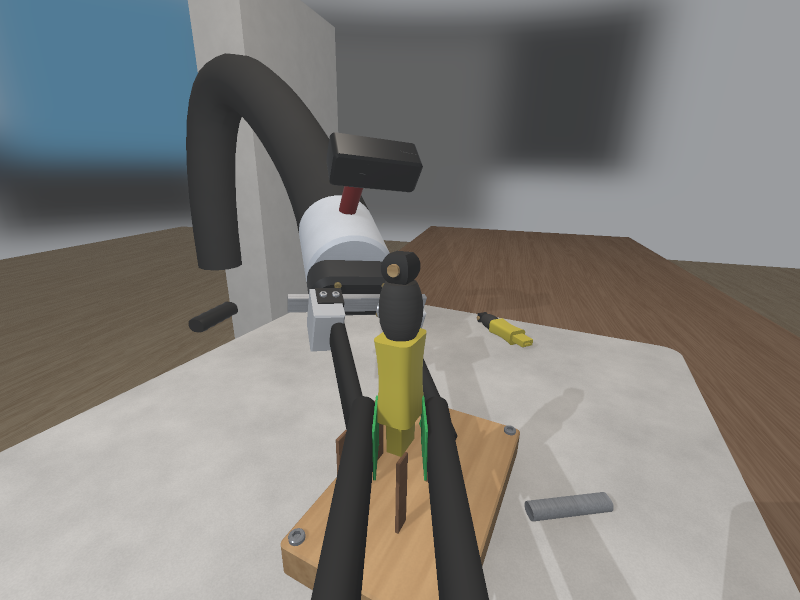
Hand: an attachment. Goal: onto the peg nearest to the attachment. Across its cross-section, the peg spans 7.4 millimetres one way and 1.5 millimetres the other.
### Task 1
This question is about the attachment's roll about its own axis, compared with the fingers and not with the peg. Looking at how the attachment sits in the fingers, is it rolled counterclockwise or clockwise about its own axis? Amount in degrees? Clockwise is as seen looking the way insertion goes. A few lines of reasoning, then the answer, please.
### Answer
Across its leading end, its midline runs from [393, 442] to [408, 447]
Square in the fingers, that would run from [392, 445] to [409, 445]
So it's rolled about 26° clockwise
Final answer: Clockwise, 26°
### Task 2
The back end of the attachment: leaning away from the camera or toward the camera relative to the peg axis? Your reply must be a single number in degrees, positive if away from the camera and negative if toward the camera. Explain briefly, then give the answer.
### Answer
Leading end at [400, 445]
50 mm back along its center line: [400, 323]
If it were straight, that would be at [403, 325]
The difference has a component of 1.8 px away from the camera
At about 1.15 px/mm, that's 1.8 / 1.15 = 1.6 mm
Its back end leans asin(1.6 / 50) = 2° that way, so its leading end points toward the camera
Final answer: +2
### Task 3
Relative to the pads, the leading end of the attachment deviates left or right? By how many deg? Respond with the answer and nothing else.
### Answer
0°
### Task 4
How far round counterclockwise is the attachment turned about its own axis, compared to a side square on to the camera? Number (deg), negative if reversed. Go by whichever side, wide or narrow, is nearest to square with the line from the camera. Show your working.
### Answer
Across its leading end, its midline runs from [393, 442] to [408, 447]
Square to the camera, that would run from [392, 445] to [409, 445]
So it's rolled about 26° clockwise
Final answer: -26
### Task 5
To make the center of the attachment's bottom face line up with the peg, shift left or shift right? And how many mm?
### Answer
Right, 0.6 mm
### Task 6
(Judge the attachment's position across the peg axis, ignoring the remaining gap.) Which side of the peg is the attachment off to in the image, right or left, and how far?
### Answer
Left, 0.6 mm
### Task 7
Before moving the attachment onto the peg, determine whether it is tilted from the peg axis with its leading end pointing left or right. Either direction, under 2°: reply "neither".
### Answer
neither
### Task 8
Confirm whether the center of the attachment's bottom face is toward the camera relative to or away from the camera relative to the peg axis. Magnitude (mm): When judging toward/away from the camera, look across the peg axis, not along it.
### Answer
Toward, 1.3 mm
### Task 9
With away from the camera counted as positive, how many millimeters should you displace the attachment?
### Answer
1.3 mm
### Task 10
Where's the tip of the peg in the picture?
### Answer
[402, 457]
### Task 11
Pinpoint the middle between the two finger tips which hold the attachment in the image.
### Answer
[399, 418]
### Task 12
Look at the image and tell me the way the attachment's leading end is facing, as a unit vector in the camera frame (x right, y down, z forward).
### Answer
[0.00, 0.95, 0.30]
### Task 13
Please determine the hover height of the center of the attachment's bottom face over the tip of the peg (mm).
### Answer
6.8 mm
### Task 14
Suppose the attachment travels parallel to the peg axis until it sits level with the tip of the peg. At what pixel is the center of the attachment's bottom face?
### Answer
[400, 459]
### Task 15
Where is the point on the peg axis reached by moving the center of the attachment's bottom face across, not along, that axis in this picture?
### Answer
[402, 442]
